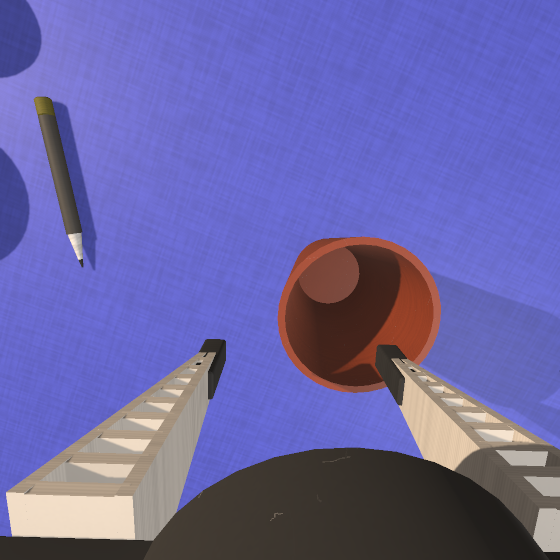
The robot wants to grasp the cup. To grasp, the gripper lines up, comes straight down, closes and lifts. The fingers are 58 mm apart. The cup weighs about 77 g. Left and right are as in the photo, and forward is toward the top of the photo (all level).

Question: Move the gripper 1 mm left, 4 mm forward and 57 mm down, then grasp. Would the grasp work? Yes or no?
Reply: Yes
